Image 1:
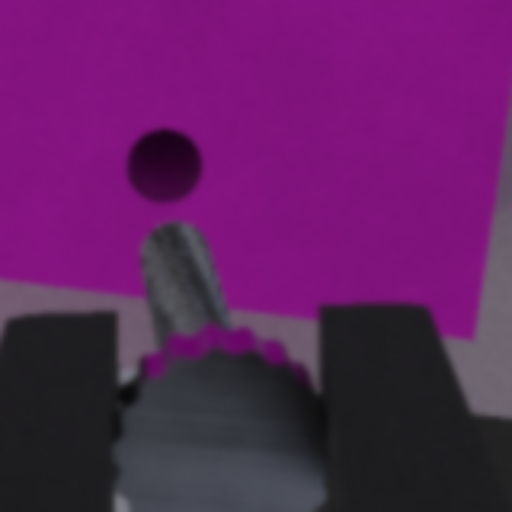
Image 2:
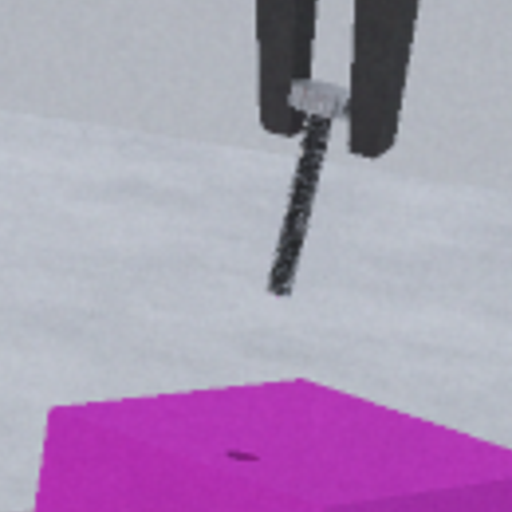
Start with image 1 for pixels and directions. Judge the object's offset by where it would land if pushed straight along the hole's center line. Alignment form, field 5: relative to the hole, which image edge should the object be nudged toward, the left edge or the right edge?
Left edge
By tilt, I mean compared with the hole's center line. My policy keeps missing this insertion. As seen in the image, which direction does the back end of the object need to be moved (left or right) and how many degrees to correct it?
Left, 4 degrees
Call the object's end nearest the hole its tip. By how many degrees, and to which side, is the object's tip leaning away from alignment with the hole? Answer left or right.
4 degrees, left
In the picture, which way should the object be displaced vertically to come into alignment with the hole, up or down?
Down
